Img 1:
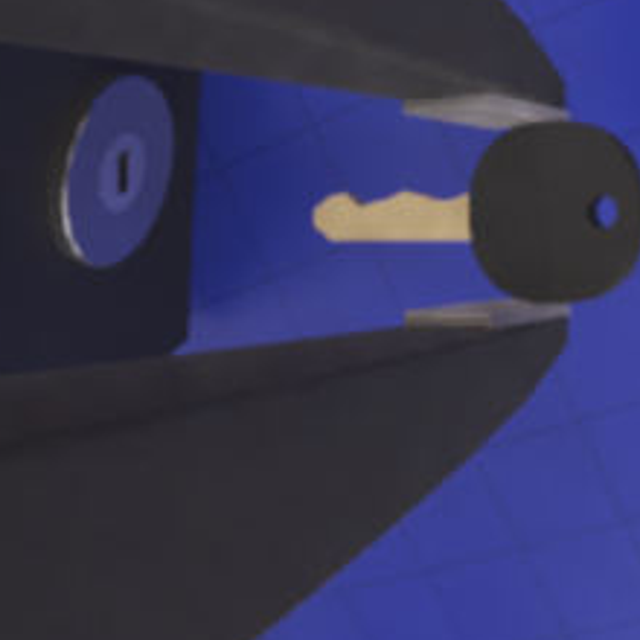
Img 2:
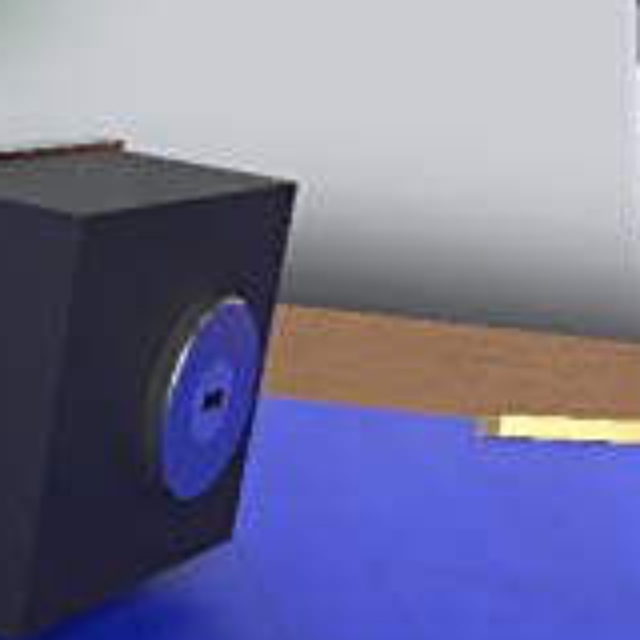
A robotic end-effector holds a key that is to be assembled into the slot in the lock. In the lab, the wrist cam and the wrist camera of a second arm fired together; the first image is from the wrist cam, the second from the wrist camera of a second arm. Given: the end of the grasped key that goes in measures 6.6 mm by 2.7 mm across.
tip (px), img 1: (319, 217)
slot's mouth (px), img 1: (123, 172)
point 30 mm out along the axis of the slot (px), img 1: (288, 215)
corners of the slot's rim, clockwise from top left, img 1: (118, 154), (128, 149), (127, 190), (117, 195)
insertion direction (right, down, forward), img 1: [-0.96, -0.24, 0.15]
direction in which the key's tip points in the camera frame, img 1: [-0.93, 0.00, 0.38]
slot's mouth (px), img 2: (212, 400)
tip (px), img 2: (477, 426)
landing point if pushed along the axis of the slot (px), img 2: (227, 364)
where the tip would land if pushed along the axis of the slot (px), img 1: (104, 162)

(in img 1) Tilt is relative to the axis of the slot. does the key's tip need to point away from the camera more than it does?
no

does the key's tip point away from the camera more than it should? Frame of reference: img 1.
yes

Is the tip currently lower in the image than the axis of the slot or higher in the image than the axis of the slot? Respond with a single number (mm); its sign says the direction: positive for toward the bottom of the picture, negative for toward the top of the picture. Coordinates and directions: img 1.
-0.8

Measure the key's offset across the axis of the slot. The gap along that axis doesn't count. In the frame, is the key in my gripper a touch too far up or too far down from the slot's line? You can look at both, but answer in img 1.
up

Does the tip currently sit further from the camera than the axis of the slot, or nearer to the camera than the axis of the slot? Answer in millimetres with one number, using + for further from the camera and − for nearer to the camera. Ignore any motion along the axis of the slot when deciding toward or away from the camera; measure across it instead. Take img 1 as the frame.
-5.9

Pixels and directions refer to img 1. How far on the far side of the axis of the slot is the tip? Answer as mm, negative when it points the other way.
-5.9

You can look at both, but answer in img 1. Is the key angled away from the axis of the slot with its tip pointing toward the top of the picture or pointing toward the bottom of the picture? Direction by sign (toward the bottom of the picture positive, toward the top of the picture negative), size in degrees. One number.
12

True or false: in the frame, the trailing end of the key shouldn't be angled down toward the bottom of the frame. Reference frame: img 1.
False

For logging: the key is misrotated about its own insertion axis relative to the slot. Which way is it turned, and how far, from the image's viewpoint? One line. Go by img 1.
clockwise 17 degrees

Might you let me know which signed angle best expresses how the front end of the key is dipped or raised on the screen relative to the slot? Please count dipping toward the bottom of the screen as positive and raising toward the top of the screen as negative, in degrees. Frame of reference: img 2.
+12°

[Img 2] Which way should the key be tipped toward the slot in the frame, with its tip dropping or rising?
rising
